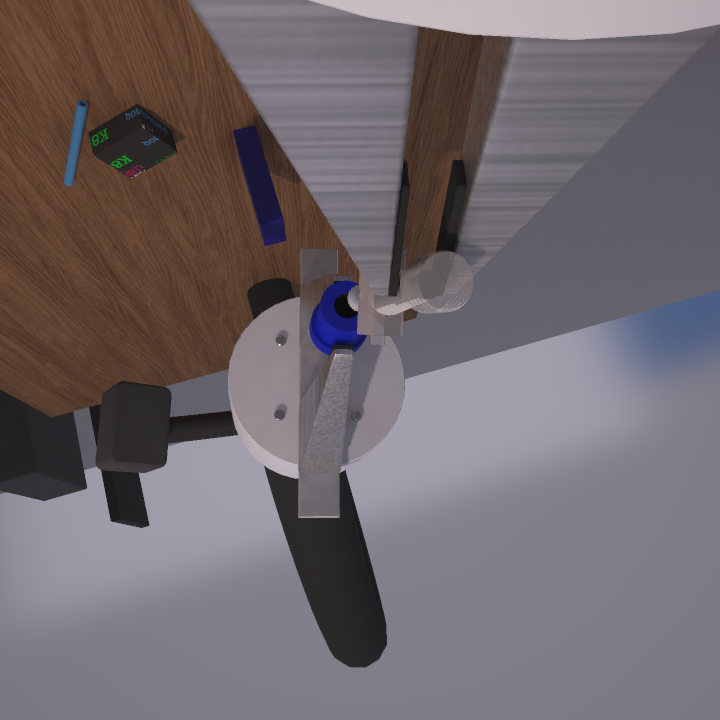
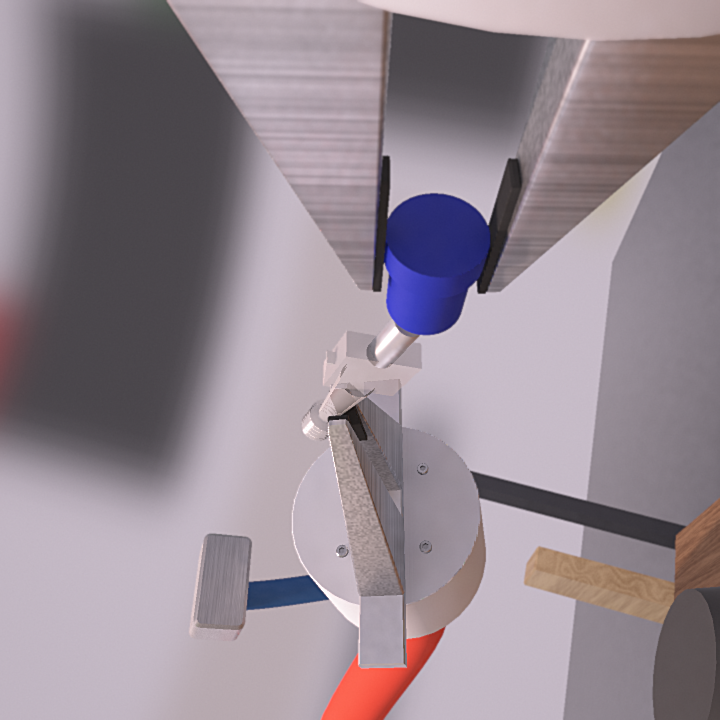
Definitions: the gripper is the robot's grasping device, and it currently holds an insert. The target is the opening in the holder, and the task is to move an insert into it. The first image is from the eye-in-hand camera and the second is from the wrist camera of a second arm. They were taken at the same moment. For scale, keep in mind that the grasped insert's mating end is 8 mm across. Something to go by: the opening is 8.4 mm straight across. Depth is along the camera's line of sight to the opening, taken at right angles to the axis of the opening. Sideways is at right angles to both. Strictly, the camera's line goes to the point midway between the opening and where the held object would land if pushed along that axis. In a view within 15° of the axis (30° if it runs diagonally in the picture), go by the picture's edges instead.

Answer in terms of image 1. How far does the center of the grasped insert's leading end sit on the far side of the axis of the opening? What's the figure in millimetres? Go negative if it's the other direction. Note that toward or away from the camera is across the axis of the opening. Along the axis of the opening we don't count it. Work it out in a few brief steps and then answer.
Image 1: tip at x=360, y=298, opening at x=347, y=305
Image 2: tip at x=409, y=322, opening at x=424, y=302
Let g be the gap along the axis, d the offset away from image 1's camera, and s the offset to the right in image 1
s ≈ 2.9 mm
In image 1 it looks 3.5 mm out along the axis: 0.37 g + 0.93 d - 0.02 s = 3.5
In image 2 it looks 5.4 mm out along the axis: 0.55 g - 0.46 d - 0.7 s = 5.4
Solving: g = 12.5 mm, d = -1.2 mm
So: -1.2
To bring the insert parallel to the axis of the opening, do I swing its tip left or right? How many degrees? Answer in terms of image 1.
right, 9°
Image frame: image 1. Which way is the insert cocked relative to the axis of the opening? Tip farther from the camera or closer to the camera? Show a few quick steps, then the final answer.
Tip at x=360, y=298
50 mm back along its center line: x=403, y=289
If it were straight, that would be at x=395, y=218
The difference has a component of 56.4 px closer to the camera
At about 4.04 px/mm, that's 56.4 / 4.04 = 14.0 mm
Its tail end leans asin(14.0 / 50) = 16° that way, so its tip points farther from the camera
So: farther
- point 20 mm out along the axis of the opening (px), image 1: x=356, y=281
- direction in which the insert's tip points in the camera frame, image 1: [-0.20, -0.05, 0.98]
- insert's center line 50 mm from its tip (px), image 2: x=343, y=395
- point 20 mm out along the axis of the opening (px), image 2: x=415, y=345
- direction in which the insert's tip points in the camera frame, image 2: [0.34, -0.40, -0.85]
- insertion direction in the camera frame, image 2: [0.02, -0.46, -0.89]
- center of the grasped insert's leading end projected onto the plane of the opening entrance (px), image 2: x=413, y=293
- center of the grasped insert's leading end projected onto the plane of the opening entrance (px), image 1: x=354, y=312
